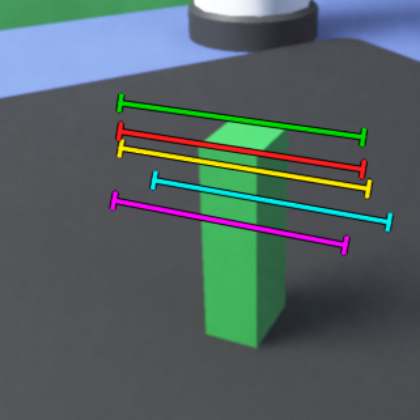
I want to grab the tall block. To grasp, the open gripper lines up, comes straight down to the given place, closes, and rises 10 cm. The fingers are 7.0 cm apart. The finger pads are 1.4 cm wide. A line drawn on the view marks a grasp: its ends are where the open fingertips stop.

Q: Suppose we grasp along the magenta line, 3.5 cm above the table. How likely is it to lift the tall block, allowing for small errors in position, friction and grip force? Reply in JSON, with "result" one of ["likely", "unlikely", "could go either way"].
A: {"result": "likely"}
